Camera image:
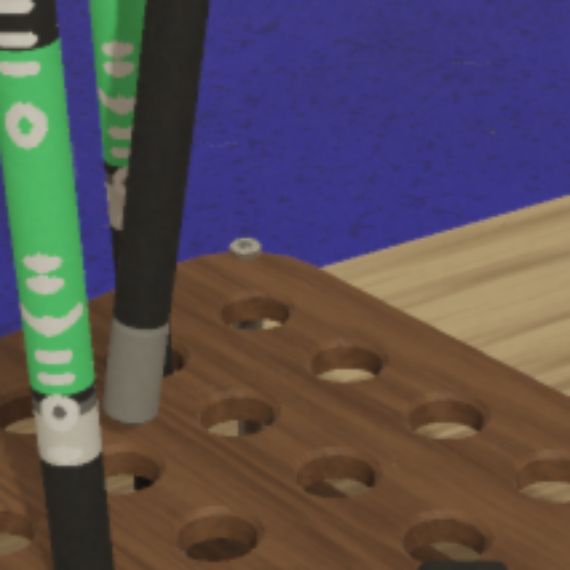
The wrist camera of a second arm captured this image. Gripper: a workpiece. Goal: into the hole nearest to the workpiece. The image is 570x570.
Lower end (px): [129, 414]
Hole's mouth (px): [120, 468]
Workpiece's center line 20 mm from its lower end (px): [145, 279]
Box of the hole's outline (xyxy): [80, 446, 159, 490]
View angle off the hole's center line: 57°
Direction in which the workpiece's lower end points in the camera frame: [-0.14, 0.76, 0.63]
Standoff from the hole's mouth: 8.5 mm
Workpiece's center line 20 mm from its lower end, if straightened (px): [117, 277]
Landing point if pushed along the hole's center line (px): [134, 467]

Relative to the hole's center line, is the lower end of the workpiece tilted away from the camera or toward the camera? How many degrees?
1° away

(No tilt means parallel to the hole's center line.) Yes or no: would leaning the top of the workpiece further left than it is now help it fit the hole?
yes

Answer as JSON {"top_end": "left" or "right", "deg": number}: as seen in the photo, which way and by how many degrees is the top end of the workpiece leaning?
{"top_end": "right", "deg": 10}

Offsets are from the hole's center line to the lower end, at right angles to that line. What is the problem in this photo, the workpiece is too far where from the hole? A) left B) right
B

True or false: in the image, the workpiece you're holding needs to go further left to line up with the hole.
True
